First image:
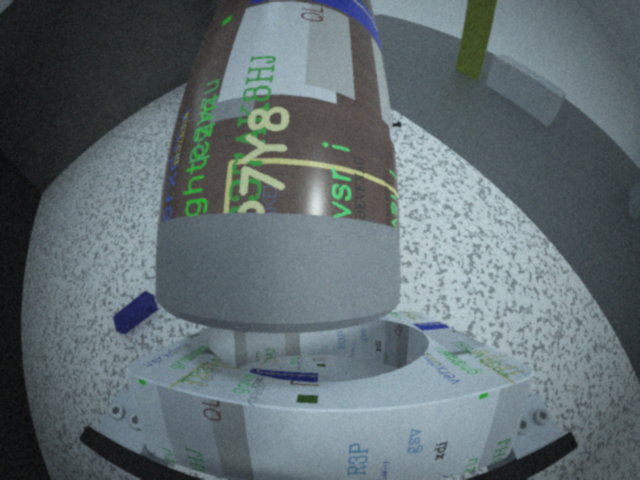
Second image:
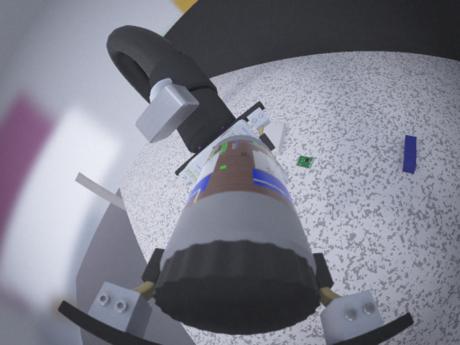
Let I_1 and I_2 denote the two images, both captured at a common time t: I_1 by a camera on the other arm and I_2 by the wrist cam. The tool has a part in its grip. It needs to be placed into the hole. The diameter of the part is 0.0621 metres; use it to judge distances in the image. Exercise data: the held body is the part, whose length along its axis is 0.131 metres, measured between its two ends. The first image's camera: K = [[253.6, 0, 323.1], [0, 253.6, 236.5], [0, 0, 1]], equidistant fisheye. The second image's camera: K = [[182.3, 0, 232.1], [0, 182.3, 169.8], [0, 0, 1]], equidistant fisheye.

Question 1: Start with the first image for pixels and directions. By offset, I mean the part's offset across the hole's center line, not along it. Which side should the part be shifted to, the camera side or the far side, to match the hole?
The far side, 10.1 mm.
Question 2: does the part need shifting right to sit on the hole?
yes
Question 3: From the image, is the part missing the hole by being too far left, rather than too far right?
Yes
